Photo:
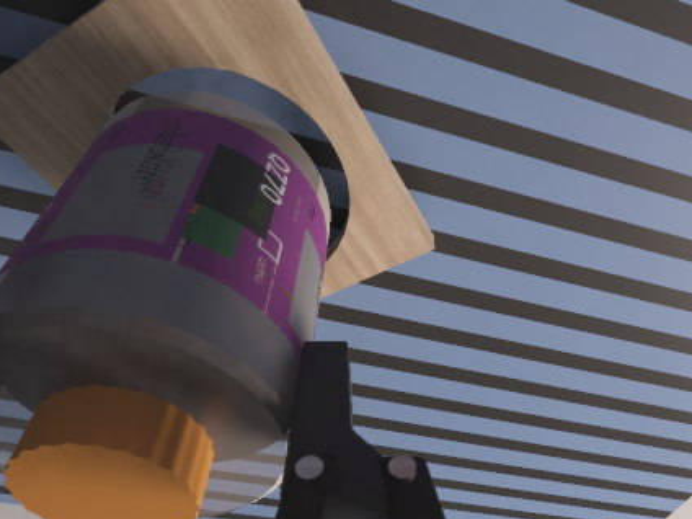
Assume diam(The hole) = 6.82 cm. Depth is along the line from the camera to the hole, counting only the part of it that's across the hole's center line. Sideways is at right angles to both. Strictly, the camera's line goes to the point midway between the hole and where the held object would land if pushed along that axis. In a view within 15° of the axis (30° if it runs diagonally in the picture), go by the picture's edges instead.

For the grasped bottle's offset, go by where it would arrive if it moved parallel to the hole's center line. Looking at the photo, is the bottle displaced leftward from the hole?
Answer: Yes

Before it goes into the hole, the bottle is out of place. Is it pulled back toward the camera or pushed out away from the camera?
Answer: Pulled back

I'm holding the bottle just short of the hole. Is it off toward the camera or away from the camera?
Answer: It's off toward the camera.

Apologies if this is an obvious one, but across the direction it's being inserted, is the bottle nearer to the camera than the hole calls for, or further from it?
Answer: nearer
